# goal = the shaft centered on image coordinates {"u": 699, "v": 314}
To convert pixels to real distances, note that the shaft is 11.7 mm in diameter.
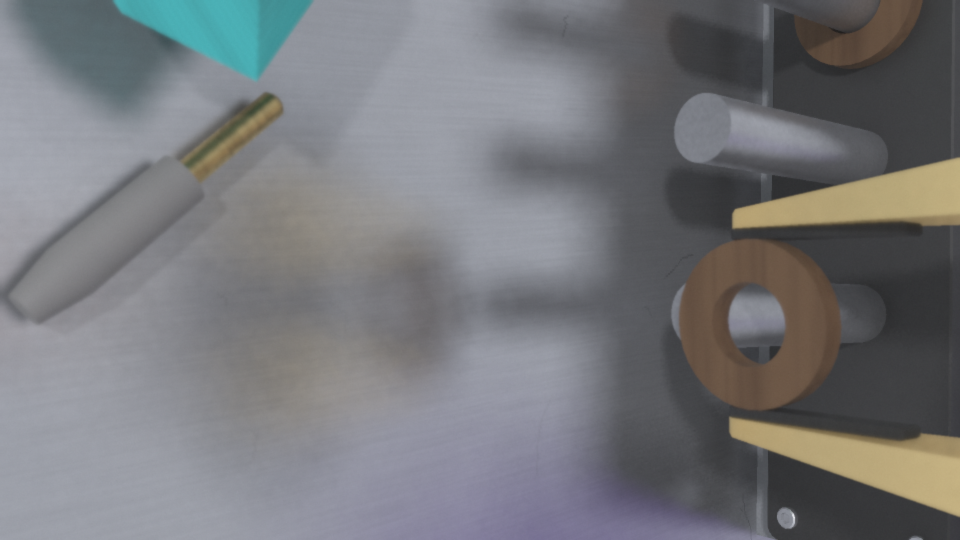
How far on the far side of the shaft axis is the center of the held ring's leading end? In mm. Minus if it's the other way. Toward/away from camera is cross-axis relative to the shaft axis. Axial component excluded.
-15.3

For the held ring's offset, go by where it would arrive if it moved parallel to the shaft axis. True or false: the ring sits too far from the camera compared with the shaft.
False

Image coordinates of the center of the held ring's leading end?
(763, 322)

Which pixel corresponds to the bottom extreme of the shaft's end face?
(699, 349)

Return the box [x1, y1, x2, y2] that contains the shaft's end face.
[671, 279, 728, 349]

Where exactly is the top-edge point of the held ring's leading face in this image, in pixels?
(758, 239)

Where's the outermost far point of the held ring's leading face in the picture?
(695, 323)

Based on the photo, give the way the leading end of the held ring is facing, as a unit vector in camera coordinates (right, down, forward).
[0.77, -0.03, 0.64]

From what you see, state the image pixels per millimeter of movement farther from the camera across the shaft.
4.9

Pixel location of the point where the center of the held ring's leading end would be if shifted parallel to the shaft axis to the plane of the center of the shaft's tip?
(779, 322)
